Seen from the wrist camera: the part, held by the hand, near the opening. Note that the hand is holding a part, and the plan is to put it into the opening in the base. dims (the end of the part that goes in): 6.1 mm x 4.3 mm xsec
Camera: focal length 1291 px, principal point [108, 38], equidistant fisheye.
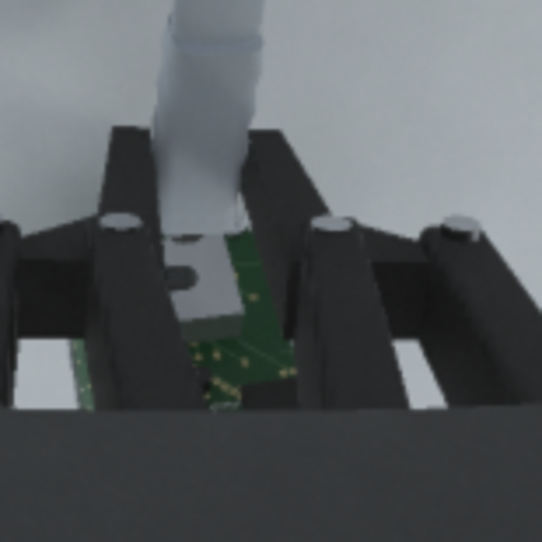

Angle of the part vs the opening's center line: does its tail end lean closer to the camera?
no
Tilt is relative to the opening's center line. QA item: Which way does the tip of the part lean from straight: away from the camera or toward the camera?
The tip leans 6° toward the camera.
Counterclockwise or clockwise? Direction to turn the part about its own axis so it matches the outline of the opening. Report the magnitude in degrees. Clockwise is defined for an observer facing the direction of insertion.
Can't tell exactly from this view: somewhere between 6° clockwise and 22° counterclockwise. I'd look again from closer, or from another side.
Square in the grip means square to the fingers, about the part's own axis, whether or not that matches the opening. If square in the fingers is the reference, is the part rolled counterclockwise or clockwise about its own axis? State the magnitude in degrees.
Unclear from this view: probably between 9° clockwise and 19° counterclockwise. I'd look again from closer, or from another side.
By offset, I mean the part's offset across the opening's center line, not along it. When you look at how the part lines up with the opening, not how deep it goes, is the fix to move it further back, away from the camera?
Yes
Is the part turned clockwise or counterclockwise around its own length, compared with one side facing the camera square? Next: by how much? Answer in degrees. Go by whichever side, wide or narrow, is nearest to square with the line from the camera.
Unclear from this view: probably between 6° counterclockwise and 34° counterclockwise. A closer look or another angle would help.
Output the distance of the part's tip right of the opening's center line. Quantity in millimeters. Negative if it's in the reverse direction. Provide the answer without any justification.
0.6
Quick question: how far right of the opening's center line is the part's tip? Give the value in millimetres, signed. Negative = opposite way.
0.6
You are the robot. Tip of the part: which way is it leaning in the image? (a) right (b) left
b
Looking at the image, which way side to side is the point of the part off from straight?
Left
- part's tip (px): [184, 236]
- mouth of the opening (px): [177, 278]
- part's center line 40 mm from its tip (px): [217, 19]
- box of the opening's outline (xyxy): [155, 265, 198, 291]
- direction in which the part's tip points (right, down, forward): [-0.07, 0.81, 0.58]
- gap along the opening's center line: 15.7 mm
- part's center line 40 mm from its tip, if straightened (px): [200, 39]
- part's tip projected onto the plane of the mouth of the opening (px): [179, 297]
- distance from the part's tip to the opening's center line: 4.0 mm
